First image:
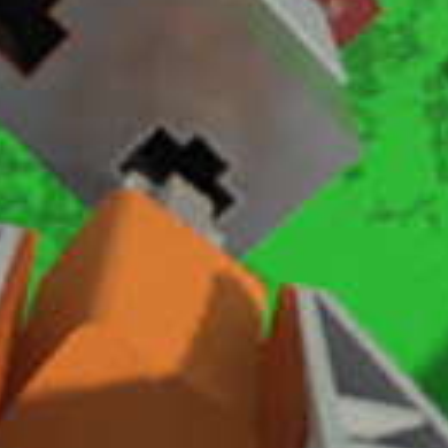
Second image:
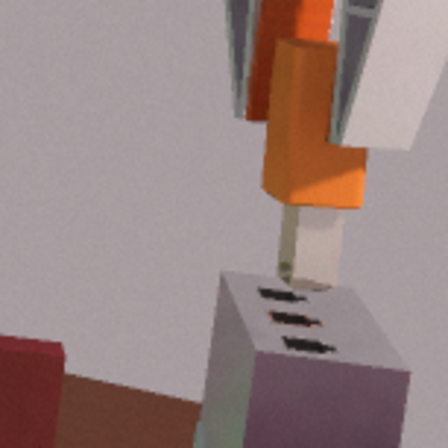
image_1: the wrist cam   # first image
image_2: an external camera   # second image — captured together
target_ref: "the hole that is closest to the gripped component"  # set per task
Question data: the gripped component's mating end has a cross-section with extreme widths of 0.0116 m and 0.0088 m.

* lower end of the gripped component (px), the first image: (160, 226)
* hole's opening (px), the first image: (177, 183)
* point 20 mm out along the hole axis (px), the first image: (170, 249)
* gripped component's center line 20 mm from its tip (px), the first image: (146, 312)
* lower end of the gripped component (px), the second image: (302, 284)
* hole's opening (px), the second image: (303, 345)
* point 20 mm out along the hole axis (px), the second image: (320, 232)
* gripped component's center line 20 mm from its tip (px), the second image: (313, 171)
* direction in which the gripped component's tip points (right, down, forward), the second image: [-0.08, 0.99, 0.12]
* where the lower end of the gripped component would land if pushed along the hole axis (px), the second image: (293, 343)
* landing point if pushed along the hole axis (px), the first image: (164, 193)

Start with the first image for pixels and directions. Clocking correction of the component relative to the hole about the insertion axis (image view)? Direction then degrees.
CW 8 deg

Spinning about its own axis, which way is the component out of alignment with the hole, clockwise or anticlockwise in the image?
It's out anticlockwise.

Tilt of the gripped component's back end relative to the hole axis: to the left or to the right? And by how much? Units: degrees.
1 deg left

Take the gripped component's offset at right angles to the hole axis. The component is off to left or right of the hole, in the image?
Left

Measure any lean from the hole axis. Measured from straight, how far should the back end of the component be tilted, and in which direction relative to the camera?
3°, toward the camera

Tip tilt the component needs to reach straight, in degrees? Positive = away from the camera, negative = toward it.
+3°

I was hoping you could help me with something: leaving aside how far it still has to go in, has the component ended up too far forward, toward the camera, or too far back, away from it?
back

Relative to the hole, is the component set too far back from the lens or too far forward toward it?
Too far back from the lens, 1.3 mm.

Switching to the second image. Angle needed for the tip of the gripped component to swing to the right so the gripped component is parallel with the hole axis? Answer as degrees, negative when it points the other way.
-3
